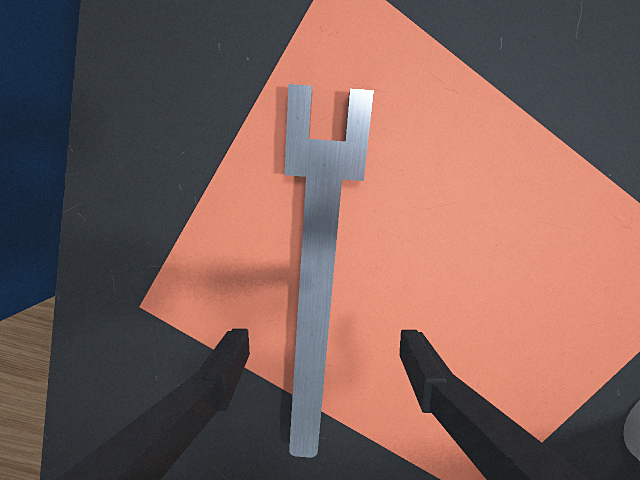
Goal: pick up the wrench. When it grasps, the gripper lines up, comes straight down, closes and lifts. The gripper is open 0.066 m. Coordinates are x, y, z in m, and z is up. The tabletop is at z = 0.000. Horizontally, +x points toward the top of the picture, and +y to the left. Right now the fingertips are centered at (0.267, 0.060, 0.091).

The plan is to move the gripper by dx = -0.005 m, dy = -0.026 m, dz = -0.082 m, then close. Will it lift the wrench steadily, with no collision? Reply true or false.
false

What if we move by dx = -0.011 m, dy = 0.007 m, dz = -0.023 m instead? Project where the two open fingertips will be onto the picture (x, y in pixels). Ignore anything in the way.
(248, 334) and (374, 335)

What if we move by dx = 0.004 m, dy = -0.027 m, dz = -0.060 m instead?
(314, 281) and (418, 282)

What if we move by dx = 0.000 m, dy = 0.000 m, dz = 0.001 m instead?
(248, 343) and (400, 344)

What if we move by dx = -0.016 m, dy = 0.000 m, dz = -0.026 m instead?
(263, 341) and (385, 341)
